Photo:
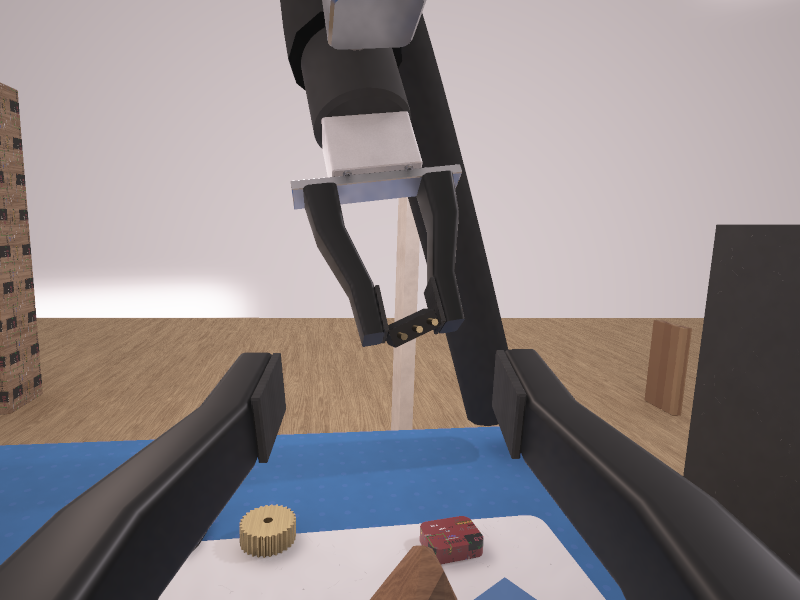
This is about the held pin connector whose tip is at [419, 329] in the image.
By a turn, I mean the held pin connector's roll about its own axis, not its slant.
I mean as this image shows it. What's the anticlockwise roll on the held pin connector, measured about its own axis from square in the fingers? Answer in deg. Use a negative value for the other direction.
+16
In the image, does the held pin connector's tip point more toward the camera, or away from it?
Toward
